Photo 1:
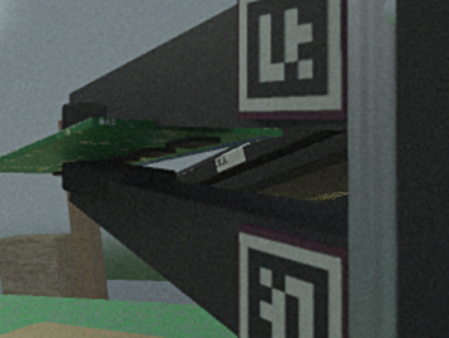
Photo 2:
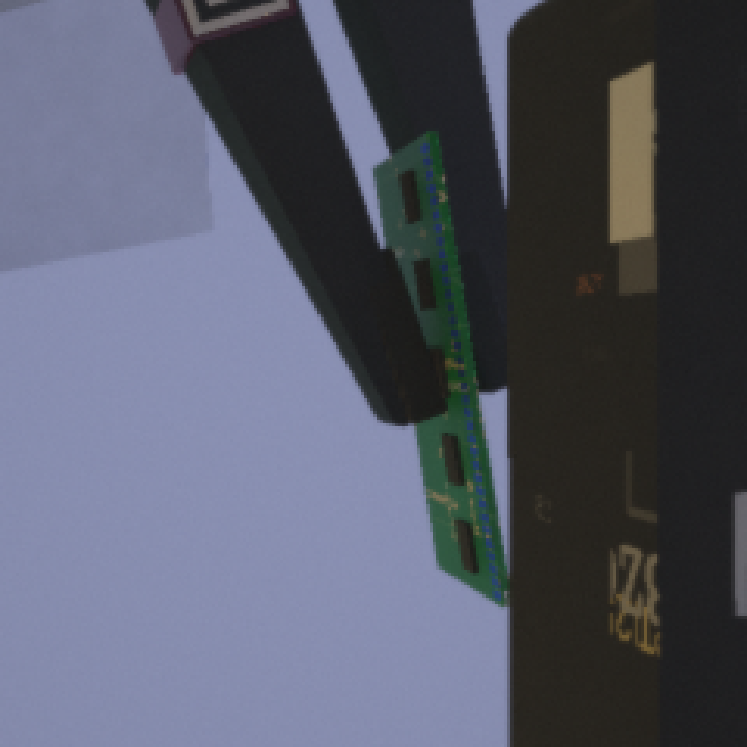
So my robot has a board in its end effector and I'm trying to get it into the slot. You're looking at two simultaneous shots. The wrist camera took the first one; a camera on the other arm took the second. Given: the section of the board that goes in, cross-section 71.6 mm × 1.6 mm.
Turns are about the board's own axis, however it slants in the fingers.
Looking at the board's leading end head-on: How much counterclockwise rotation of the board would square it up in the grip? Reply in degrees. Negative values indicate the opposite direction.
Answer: 11

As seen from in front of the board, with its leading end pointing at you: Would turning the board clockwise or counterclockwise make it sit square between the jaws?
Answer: Counterclockwise

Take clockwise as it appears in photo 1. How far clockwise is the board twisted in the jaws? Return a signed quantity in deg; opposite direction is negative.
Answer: -11

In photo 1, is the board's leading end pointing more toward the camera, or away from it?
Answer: Away
